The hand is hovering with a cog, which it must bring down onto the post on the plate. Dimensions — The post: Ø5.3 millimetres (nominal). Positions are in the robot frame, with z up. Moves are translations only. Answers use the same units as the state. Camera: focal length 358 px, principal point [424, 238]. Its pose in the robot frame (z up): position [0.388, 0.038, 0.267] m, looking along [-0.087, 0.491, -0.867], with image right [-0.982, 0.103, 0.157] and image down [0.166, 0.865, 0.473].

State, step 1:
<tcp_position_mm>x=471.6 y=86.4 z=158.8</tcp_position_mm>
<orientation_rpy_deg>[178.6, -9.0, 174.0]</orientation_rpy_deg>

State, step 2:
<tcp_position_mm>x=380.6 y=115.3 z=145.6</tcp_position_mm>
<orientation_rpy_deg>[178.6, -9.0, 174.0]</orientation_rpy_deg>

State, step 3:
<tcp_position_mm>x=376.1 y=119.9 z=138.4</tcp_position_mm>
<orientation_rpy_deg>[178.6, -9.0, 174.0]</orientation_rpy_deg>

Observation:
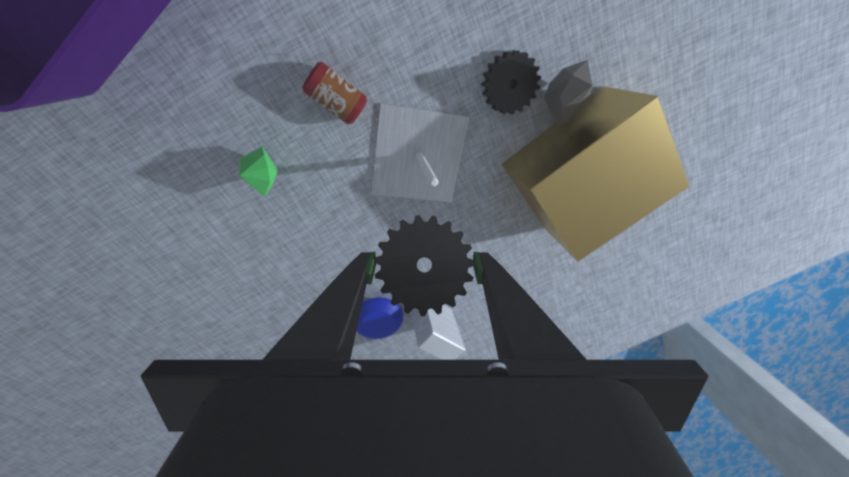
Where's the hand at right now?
x=376.1 y=119.9 z=138.4

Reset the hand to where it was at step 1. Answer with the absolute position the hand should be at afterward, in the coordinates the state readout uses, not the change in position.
x=471.6 y=86.4 z=158.8

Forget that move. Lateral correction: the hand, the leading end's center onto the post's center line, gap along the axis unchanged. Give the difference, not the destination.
x=-18.8 y=-7.6 z=0.0
